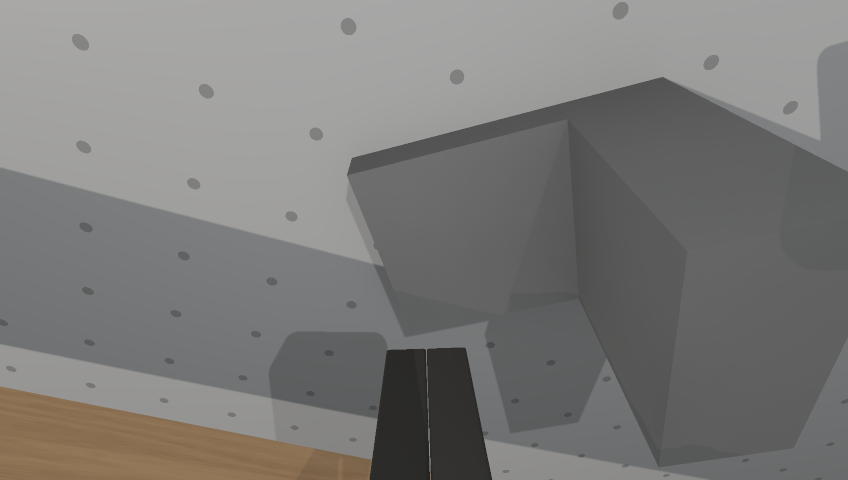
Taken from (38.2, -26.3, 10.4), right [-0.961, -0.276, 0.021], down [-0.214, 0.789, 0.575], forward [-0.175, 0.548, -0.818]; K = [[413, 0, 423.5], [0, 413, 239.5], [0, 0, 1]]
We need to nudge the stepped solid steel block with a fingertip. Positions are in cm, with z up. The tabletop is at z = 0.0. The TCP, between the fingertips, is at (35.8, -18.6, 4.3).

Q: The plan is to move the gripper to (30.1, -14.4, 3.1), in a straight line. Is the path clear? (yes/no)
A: yes
